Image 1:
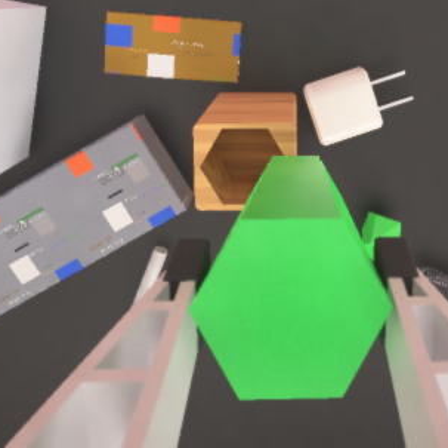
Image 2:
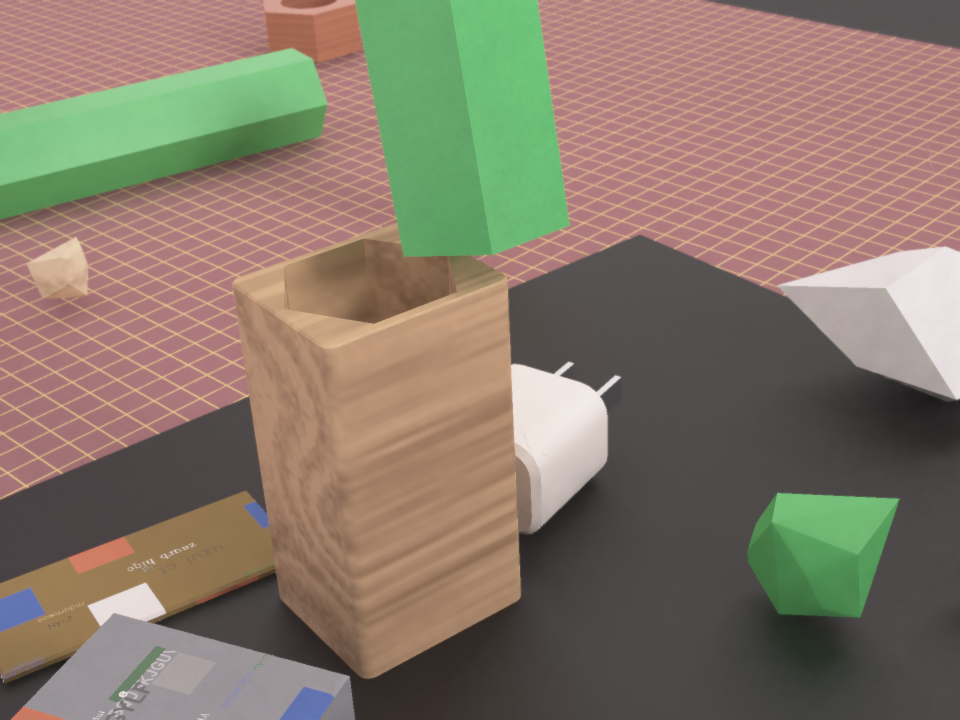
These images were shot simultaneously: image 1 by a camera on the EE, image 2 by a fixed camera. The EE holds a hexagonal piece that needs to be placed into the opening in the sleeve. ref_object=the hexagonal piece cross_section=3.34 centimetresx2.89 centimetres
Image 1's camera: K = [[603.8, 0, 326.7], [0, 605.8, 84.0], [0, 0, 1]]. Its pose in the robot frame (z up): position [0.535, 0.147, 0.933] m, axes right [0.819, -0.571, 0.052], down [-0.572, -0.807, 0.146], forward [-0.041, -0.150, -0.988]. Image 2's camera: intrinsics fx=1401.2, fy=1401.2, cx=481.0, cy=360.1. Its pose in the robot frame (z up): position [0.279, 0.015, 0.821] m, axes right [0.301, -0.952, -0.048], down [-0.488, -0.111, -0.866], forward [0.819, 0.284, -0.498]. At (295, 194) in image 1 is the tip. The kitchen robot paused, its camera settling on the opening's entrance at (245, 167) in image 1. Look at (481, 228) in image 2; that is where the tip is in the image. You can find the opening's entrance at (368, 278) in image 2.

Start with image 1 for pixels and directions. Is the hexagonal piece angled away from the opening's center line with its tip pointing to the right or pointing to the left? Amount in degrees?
right, 2°

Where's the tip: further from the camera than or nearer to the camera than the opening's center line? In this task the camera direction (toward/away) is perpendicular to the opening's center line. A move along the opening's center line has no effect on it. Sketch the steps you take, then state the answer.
Image 1: tip at (295, 194), opening at (245, 167)
Image 2: tip at (481, 228), opening at (368, 278)
Let g be the gap along the axis, d the offset away from image 1's camera, and s the offset to the right in image 1
s ≈ 19.9 mm
In image 1 it looks 4.9 mm out along the axis: 0.29 g + 0.95 d - 0.14 s = 4.9
In image 2 it looks 7.0 mm out along the axis: 0.9 g - 0.41 d + 0.17 s = 7.0
Solving: g = 6.8 mm, d = 6.0 mm
=> further

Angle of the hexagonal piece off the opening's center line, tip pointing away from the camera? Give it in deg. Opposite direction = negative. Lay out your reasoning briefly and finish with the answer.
Tip at (295, 194)
50 mm back along its center line: (294, 220)
If it were straight, that would be at (295, 251)
The difference has a component of 29.5 px nearer to the camera
At about 3.34 px/mm, that's 29.5 / 3.34 = 8.8 mm
Its back end leans asin(8.8 / 50) = 10° that way, so its tip points further from the camera
=> +10
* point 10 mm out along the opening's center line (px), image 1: (243, 174)
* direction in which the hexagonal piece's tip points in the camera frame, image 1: [-0.05, 0.03, 1.00]
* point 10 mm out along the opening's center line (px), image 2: (363, 226)
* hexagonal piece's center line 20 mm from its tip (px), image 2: (463, 117)
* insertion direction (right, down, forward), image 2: [0.05, 0.87, 0.50]
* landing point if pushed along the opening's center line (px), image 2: (483, 262)
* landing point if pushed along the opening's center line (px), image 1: (295, 189)
